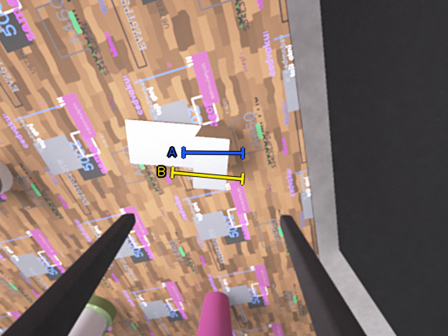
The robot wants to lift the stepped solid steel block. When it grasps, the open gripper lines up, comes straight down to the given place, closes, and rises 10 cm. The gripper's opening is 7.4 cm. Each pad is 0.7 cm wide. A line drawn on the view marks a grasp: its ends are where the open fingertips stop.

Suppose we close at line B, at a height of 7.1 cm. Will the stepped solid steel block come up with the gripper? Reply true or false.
false
